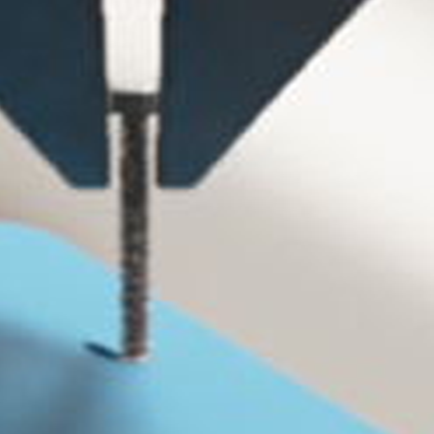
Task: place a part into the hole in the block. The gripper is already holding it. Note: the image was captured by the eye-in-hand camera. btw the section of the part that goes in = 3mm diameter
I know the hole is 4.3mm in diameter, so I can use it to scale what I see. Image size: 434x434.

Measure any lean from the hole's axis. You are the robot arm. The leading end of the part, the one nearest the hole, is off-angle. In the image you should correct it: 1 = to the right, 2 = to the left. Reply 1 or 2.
2
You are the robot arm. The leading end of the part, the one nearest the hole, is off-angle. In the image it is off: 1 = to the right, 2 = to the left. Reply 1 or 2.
1
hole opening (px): (104, 352)
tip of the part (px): (134, 357)
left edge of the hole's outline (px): (82, 343)
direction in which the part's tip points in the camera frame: [0.00, 0.91, 0.42]
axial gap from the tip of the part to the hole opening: 0.6 mm
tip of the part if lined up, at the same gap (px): (107, 345)
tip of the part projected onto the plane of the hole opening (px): (131, 364)
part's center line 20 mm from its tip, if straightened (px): (220, 144)
